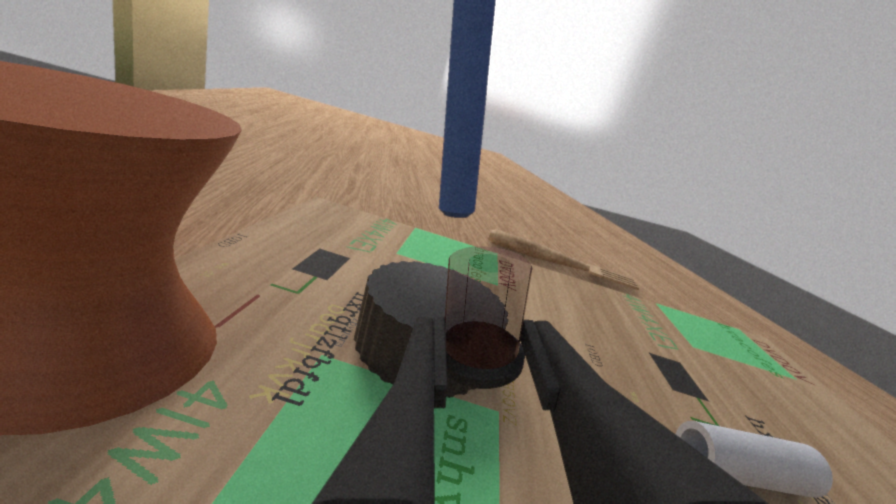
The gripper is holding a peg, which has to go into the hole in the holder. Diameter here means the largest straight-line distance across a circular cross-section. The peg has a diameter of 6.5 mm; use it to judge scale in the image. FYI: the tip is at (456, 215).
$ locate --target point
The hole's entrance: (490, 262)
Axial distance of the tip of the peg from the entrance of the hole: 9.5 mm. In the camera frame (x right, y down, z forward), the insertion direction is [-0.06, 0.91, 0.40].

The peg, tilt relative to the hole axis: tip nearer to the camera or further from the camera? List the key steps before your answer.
If it were straight, the peg would be seen about 72° from end-on
It's seen about 79° from end-on
Its rear end leans 79 - 72 = 7° further from the camera, so its tip points nearer to the camera
Answer: Nearer

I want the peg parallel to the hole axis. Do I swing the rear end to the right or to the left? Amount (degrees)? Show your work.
Tip at (456, 215)
30 mm back along its center line: (472, 26)
If it were straight, that would be at (470, 21)
The difference has a component of 1.3 px to the right
At about 6.59 px/mm, that's 1.3 / 6.59 = 0.2 mm
Its rear end leans asin(0.2 / 30) = 0° that way
Answer: 0°

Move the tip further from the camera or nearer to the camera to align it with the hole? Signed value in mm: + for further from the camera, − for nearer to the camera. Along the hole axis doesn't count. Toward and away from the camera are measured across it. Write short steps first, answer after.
Tip at (456, 215), hole at (490, 262)
Gap along the axis ≈ 9.5 mm
Pushed straight in, it lands at (452, 263)
Its miss has a component of 4.1 px nearer to the camera
Scale that way ≈ 2.23 px/mm
Offset = 4.1 / 2.23 = 1.8 mm
Answer: 1.8
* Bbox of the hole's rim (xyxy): [468, 253, 511, 272]
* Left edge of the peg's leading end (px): (444, 214)
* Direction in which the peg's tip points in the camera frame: [-0.08, 0.95, 0.29]
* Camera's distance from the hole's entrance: 7.3 cm
